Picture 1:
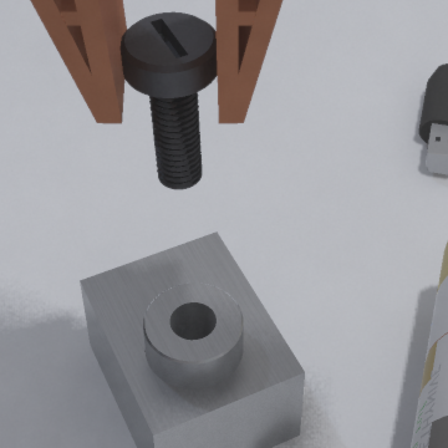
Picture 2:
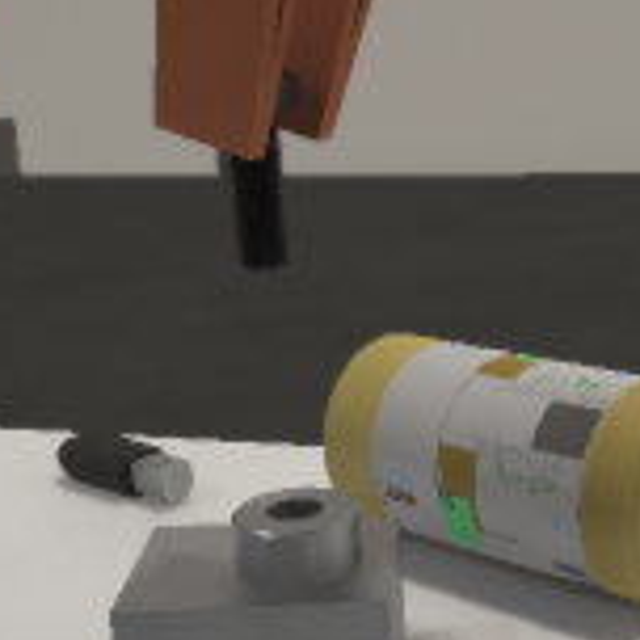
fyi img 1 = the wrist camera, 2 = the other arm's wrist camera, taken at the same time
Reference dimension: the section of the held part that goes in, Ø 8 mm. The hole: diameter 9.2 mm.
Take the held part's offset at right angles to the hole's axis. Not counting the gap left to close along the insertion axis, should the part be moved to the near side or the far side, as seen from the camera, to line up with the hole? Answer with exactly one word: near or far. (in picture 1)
near
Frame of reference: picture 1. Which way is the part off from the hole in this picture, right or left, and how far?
Left, 1.1 mm
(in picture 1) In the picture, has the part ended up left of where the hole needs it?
Yes
